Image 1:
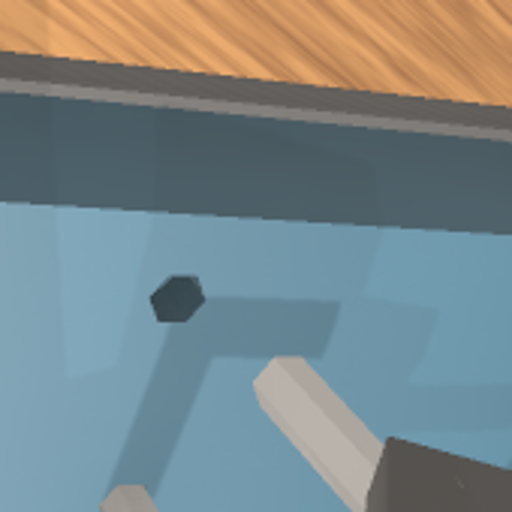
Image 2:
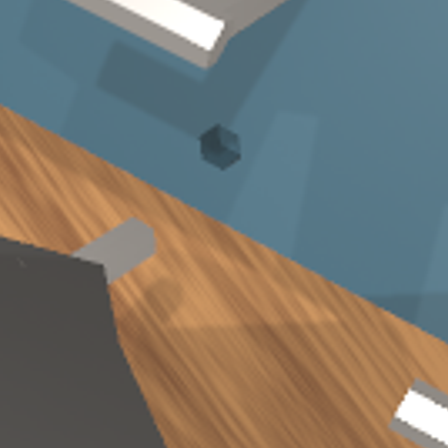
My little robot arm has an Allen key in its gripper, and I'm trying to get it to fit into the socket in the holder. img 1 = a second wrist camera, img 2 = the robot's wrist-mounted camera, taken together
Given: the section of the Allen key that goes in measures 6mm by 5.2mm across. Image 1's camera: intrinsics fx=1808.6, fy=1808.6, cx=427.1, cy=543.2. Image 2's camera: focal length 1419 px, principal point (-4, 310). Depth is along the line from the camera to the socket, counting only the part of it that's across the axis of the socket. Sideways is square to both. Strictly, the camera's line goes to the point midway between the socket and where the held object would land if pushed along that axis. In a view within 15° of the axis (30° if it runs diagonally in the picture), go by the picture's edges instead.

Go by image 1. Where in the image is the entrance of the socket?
(177, 299)
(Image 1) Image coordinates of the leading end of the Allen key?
(278, 379)
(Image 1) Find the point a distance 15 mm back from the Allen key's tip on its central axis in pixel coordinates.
(359, 469)
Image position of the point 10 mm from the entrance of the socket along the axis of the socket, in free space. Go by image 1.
(212, 350)
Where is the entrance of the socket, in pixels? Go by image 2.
(220, 147)
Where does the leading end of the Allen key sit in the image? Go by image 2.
(137, 239)
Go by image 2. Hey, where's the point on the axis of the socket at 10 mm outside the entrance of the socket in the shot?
(193, 169)
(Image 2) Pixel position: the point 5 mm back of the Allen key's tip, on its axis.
(117, 252)
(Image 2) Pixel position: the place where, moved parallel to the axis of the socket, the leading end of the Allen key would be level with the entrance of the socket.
(205, 180)
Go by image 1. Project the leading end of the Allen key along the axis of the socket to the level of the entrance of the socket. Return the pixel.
(189, 254)
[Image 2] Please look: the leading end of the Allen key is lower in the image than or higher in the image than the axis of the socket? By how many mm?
lower, 4.9 mm
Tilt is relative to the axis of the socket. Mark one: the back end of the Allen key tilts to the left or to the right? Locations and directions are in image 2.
left
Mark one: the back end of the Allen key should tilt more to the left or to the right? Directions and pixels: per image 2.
right
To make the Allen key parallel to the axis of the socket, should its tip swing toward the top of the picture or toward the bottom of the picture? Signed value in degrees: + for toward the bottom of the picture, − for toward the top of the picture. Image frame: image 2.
-1
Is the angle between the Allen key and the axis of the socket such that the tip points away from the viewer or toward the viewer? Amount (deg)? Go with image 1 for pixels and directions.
toward, 3 degrees
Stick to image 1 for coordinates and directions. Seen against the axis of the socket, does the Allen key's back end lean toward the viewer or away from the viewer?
away
